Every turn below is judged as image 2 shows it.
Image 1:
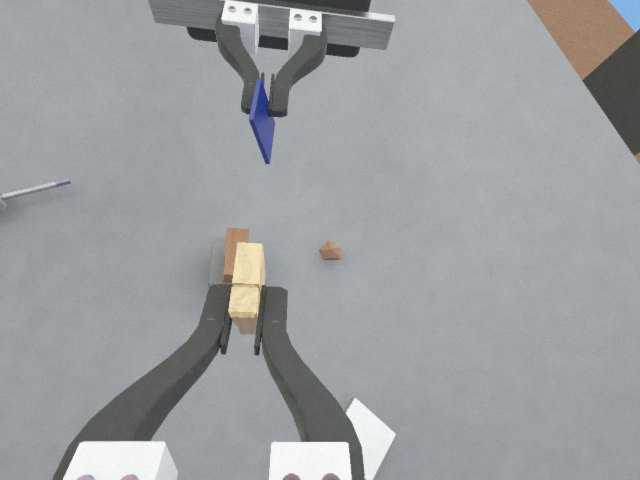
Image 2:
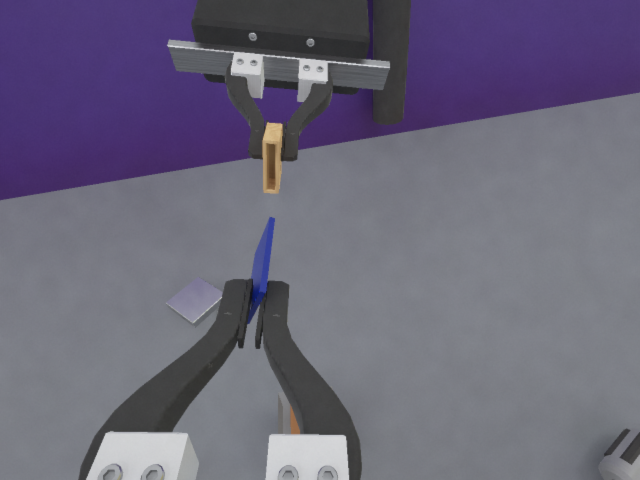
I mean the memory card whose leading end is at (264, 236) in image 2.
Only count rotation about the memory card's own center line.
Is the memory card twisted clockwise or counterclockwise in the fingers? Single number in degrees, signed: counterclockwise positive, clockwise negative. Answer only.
-16.0

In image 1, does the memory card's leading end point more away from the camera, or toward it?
toward

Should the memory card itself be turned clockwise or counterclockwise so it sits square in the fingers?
counterclockwise
